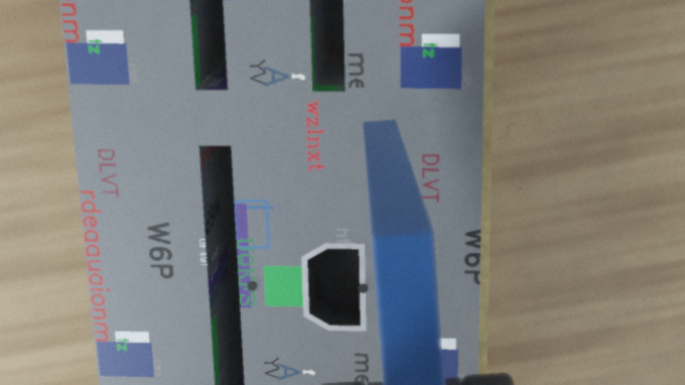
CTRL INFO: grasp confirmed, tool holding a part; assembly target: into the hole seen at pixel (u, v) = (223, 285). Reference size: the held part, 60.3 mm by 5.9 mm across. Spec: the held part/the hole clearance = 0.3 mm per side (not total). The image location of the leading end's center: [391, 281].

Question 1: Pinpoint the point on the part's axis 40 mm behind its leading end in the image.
[401, 355]
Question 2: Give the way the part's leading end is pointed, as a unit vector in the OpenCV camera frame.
[-0.07, -0.12, 0.99]
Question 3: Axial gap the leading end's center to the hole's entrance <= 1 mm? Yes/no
no
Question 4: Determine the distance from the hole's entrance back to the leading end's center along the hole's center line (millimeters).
18.5 mm
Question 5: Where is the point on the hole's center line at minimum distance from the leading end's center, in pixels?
[201, 329]
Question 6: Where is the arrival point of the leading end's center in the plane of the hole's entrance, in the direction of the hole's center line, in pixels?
[397, 240]
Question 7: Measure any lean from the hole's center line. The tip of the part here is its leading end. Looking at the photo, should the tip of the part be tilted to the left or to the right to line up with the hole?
To the right.
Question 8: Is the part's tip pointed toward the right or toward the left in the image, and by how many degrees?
Toward the left, 3°
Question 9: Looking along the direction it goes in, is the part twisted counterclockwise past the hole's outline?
Yes.
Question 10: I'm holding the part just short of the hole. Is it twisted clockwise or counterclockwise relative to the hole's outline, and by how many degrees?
Counterclockwise, 4 degrees.
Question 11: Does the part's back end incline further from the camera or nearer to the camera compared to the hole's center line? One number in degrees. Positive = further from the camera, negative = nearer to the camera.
-12
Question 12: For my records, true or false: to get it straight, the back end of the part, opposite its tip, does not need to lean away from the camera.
False
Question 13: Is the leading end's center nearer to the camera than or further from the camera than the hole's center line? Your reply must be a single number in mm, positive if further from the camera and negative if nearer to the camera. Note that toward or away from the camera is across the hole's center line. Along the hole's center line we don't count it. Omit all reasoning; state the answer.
-21.7
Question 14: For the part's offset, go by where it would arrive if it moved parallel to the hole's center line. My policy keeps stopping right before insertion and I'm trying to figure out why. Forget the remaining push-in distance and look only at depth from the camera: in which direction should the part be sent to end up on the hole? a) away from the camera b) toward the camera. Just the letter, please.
a
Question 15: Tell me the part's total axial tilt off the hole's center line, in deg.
12°
